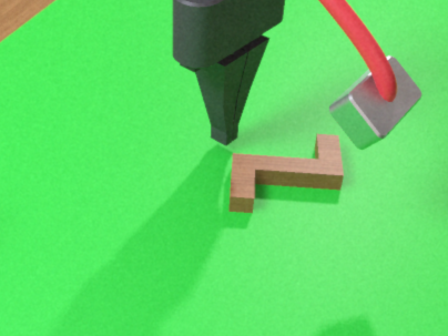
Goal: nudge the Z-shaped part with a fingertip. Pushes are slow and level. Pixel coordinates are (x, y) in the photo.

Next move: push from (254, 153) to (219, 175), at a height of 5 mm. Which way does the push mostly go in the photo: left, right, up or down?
left

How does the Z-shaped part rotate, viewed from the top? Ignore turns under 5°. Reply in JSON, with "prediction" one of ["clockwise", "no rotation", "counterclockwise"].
{"prediction": "counterclockwise"}
